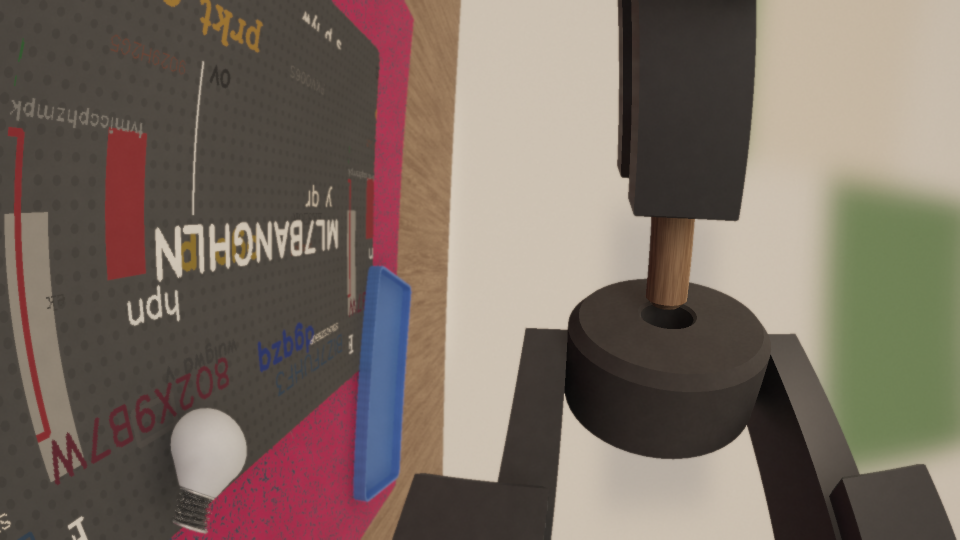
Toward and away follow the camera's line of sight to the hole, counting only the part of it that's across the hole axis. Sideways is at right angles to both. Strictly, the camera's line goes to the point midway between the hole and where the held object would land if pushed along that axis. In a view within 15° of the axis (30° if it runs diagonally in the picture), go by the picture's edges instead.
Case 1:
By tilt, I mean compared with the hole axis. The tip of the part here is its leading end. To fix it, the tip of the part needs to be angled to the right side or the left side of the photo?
It needs to be angled to the left side.
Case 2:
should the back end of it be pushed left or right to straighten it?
right
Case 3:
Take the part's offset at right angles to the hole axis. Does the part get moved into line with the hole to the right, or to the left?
right
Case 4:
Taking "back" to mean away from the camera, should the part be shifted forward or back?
forward
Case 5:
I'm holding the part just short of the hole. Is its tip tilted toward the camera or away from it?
Toward the camera.
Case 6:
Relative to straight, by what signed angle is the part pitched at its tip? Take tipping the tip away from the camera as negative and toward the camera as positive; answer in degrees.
+5°
